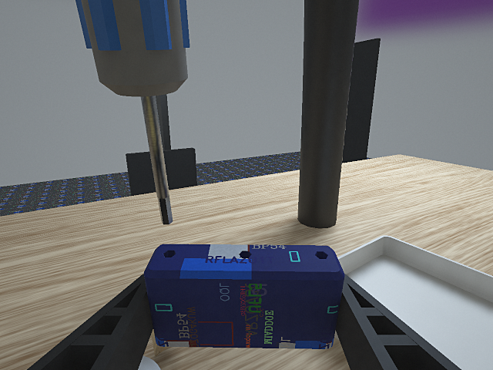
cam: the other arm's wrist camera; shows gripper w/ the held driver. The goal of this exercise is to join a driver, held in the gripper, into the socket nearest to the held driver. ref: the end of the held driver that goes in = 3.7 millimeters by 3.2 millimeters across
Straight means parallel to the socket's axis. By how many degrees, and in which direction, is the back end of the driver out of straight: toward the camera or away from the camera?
4.5°, toward the camera

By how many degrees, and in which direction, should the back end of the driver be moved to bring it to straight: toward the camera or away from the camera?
4.5°, away from the camera

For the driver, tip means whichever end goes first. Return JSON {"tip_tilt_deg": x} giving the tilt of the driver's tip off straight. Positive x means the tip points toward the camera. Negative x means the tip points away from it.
{"tip_tilt_deg": -4.5}

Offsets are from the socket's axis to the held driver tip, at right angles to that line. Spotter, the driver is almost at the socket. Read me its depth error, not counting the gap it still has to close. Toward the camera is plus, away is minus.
+1 mm
